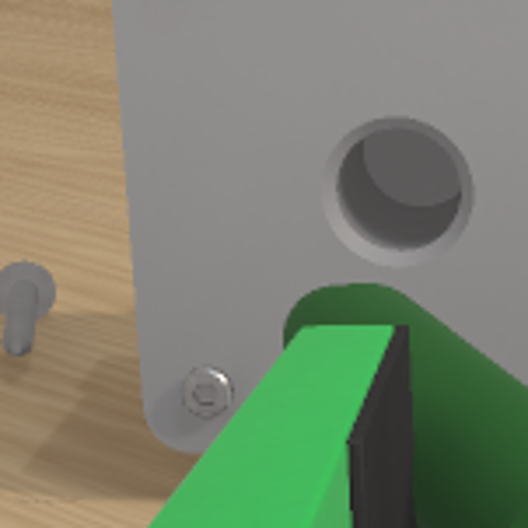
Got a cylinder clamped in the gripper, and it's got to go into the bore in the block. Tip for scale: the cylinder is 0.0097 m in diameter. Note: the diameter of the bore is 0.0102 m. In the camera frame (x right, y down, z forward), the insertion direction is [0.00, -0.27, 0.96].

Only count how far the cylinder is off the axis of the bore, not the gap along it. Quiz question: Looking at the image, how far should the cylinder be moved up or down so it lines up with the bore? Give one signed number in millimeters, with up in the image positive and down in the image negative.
+1 mm
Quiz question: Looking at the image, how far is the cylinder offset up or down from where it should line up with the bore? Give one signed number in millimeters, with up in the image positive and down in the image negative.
-1 mm
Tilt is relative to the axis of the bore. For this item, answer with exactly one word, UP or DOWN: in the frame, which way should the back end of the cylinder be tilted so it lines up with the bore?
UP
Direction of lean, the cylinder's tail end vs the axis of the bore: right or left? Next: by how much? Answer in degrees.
25° right
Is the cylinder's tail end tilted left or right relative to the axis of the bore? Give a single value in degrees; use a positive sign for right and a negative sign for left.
25
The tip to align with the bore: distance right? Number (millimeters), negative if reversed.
0
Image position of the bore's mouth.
[397, 192]
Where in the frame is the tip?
[330, 333]
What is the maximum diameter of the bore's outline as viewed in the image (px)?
127
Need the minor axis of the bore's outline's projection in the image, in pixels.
122
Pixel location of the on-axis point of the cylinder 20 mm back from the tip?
[439, 428]
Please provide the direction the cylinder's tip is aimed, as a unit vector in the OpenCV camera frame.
[-0.43, -0.27, 0.86]
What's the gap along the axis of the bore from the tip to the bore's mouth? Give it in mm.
Hard to tell from nearly end-on: roughly 31 to 51 mm. A look from the side would help.
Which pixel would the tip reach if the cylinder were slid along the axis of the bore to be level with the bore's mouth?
[398, 204]
